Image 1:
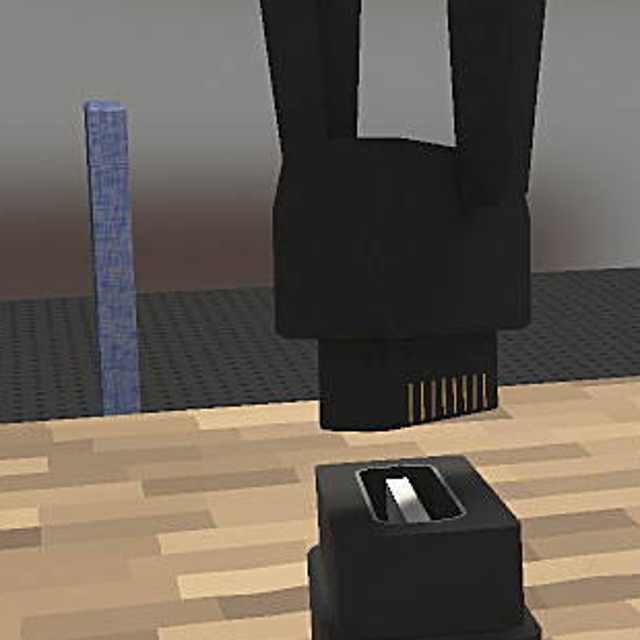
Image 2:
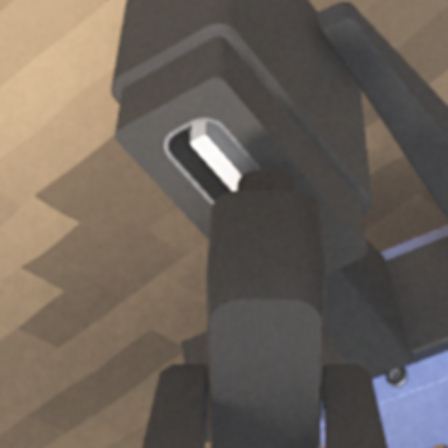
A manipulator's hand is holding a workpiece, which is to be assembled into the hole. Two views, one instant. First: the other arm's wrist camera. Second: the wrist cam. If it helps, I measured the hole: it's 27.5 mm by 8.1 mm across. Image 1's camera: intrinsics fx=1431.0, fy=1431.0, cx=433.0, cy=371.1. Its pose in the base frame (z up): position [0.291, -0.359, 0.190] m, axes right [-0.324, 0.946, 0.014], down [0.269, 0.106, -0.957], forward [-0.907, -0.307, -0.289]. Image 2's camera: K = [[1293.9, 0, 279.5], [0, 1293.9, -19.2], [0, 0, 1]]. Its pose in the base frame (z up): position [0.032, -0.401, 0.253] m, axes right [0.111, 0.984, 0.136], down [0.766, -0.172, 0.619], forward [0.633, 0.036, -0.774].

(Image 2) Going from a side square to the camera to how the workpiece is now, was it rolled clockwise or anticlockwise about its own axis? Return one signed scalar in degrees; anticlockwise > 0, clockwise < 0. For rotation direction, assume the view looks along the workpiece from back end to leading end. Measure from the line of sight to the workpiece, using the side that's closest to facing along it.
0

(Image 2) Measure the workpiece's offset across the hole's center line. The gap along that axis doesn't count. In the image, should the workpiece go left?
Yes

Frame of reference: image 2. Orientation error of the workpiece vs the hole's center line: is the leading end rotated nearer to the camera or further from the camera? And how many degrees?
4 degrees further

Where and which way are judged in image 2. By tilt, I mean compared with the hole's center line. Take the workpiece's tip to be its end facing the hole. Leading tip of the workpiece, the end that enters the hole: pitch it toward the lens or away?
Toward the lens

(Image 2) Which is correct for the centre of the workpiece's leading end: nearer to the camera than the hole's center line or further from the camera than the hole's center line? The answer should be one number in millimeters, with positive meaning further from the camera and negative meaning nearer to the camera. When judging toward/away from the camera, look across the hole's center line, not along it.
+2.9

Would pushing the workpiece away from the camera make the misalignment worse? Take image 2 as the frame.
Yes

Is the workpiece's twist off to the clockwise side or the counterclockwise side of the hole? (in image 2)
clockwise

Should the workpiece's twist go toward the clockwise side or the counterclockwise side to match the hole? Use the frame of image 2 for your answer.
counterclockwise
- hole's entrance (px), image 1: [406, 491]
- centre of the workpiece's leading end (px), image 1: [414, 418]
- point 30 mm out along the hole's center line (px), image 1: [391, 196]
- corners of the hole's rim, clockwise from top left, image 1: [356, 469], [428, 464], [466, 518], [379, 525]
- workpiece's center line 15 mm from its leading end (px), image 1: [411, 265]
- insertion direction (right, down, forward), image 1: [0.05, 0.99, 0.13]
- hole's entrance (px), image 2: [244, 195]
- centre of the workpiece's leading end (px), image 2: [266, 255]
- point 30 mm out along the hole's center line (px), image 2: [240, 370]
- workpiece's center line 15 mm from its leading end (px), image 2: [265, 336]
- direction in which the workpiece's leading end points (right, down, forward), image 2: [-0.01, -0.46, 0.89]
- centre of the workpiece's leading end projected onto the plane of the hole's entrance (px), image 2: [266, 212]
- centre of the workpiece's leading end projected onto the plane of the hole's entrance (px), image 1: [418, 499]
